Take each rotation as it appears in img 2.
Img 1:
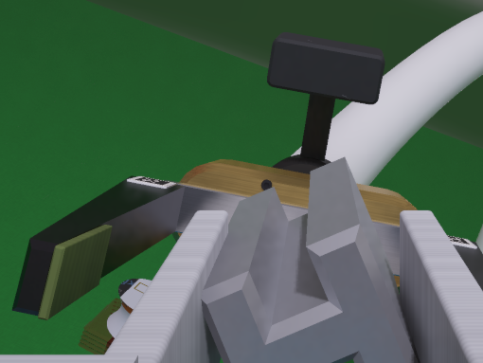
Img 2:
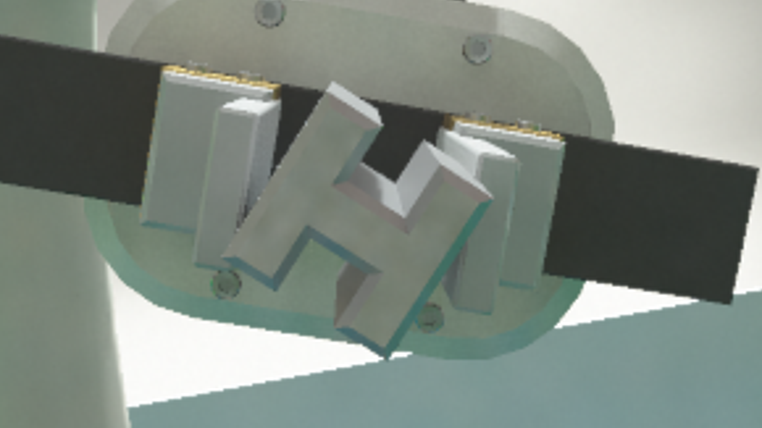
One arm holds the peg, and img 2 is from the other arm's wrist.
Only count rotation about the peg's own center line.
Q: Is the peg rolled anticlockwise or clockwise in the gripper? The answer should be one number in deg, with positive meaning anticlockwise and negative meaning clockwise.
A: -23
